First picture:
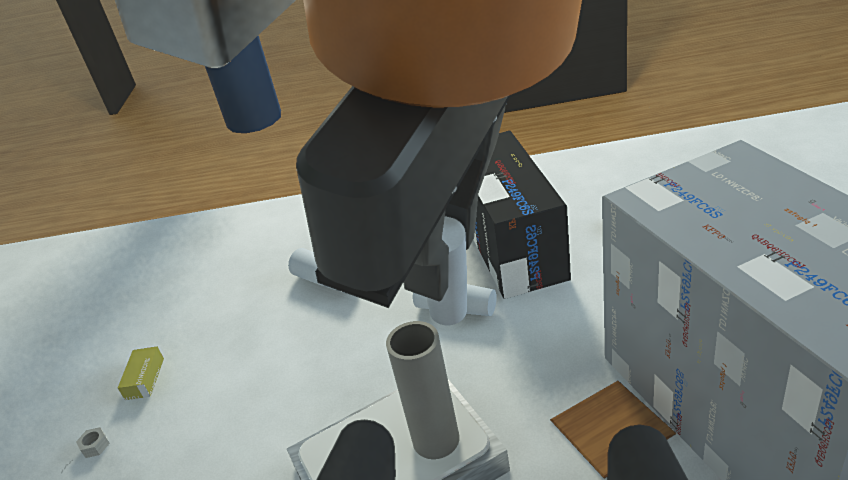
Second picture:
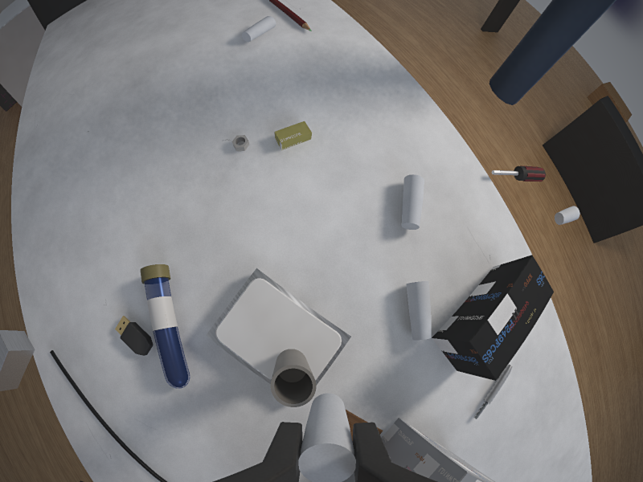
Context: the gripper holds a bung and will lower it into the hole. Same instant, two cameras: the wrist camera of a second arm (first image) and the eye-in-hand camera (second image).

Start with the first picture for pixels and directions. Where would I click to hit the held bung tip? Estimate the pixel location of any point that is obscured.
(448, 310)

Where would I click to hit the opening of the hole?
(412, 339)

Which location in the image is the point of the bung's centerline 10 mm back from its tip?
(446, 294)

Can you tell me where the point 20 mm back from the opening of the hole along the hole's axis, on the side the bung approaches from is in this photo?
(403, 301)

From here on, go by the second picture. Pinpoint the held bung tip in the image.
(327, 407)

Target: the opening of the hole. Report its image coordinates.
(293, 386)

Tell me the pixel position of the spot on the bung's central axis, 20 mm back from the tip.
(327, 429)

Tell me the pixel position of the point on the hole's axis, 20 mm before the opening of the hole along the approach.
(294, 398)

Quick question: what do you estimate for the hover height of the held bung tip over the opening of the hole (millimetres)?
4.3

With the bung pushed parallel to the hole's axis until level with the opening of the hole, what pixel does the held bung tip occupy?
(326, 404)

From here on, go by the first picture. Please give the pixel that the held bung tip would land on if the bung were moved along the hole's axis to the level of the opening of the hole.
(449, 318)

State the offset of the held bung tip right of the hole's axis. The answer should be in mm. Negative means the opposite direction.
+16.3

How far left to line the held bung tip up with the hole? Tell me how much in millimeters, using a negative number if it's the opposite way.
+16.3

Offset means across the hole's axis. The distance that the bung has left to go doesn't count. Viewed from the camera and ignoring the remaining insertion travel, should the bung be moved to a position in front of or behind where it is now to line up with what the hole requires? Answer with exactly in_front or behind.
in_front

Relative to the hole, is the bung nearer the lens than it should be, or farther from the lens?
Farther

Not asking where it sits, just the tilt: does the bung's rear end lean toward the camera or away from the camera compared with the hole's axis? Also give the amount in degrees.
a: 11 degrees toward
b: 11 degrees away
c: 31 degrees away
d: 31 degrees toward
a

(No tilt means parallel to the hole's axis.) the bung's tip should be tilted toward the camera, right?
yes

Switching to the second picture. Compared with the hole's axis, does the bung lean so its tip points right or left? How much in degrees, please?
10 degrees right
